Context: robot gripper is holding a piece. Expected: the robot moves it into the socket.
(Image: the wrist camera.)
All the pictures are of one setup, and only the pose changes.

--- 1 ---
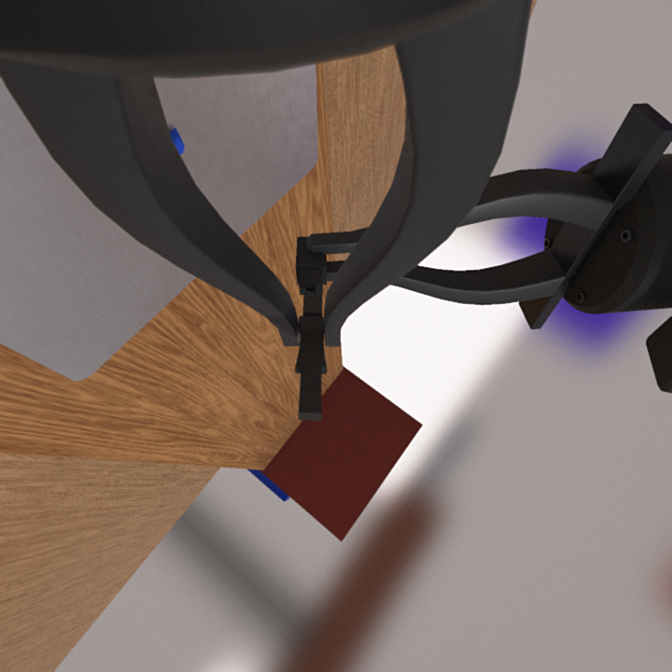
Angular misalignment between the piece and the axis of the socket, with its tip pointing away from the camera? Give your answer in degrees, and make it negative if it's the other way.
18
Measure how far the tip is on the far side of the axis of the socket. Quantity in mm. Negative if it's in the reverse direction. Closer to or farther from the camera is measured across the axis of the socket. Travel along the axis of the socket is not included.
0.8

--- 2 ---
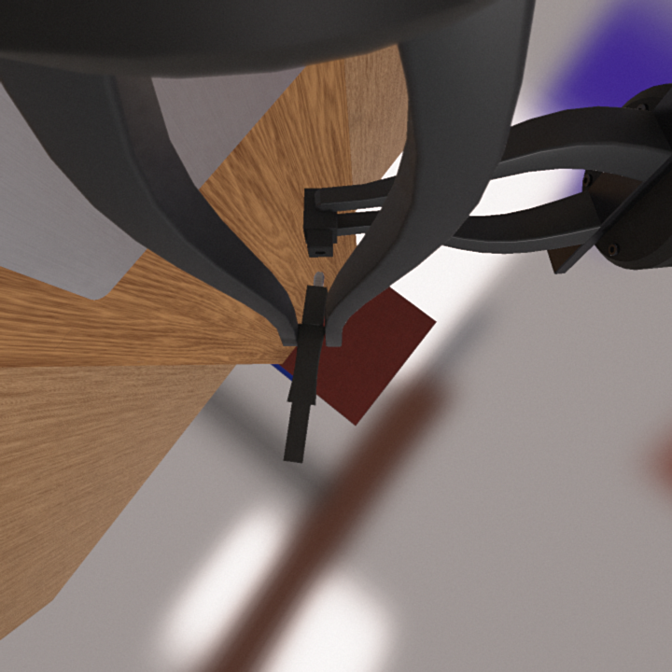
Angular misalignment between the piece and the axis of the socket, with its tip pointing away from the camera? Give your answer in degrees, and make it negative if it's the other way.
-9
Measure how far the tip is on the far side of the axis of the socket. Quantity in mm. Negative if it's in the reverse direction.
-3.0
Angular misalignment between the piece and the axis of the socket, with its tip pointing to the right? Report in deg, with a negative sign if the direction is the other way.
7
